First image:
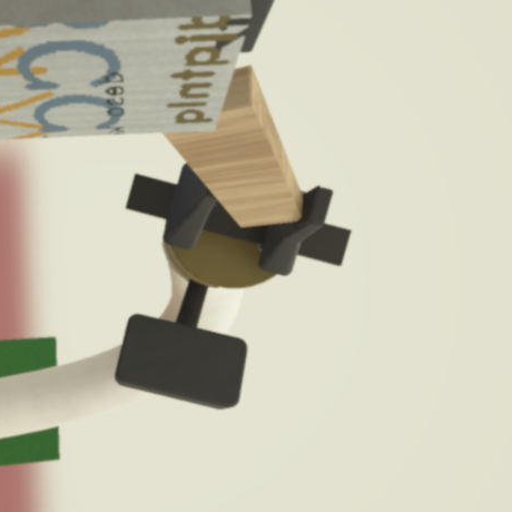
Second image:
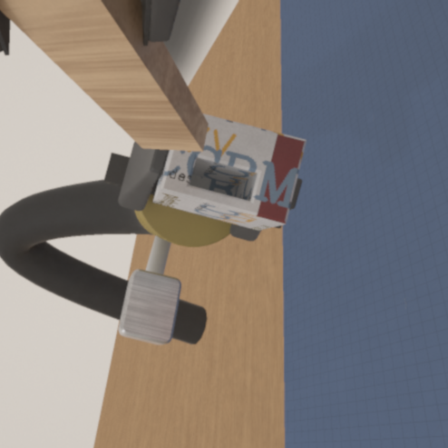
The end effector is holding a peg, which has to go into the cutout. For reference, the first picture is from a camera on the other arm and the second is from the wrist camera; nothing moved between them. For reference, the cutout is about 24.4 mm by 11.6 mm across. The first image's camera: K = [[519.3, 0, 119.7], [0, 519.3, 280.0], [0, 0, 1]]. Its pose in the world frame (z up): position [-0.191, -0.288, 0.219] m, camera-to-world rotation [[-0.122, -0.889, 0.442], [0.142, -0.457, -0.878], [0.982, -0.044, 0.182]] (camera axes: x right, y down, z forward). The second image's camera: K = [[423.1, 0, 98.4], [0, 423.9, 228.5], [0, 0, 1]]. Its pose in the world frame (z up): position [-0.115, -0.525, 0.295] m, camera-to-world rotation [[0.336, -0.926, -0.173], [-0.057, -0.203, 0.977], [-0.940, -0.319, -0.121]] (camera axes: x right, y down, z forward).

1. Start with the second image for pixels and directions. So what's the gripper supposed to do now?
Swing the peg's tail end 24° right and 6° down in the image, pivoting on its leading end. Roll it 4° clockwise, as seen from its tail end. Shift the peg 20.8 mm right and 12.5 mm down in the image. Then guide it straight in.
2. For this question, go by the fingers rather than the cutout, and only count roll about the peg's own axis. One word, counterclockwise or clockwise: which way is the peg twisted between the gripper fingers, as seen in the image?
clockwise
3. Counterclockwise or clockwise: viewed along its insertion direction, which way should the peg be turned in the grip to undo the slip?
It should be turned counterclockwise in the grip.
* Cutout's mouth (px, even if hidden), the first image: (96, 89)
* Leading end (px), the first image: (201, 95)
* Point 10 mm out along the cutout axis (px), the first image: (99, 115)
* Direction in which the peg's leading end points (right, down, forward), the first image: [-0.44, -0.19, -0.88]
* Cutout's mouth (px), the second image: (224, 178)
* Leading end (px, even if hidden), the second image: (174, 136)
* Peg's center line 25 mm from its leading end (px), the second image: (151, 107)
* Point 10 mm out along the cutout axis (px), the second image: (230, 173)
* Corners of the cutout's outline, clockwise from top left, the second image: (197, 156), (258, 172), (251, 201), (189, 184)
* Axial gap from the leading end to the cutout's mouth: 14.1 mm
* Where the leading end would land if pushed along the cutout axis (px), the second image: (169, 147)
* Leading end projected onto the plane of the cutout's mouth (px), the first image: (210, 55)
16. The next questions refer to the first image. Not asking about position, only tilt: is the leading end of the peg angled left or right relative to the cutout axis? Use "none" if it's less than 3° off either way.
Left
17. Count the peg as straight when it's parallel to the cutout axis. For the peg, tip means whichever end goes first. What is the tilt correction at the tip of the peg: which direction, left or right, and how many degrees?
Right, 25°
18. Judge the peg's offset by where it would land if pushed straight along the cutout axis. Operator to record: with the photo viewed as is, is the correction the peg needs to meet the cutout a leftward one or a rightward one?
Leftward
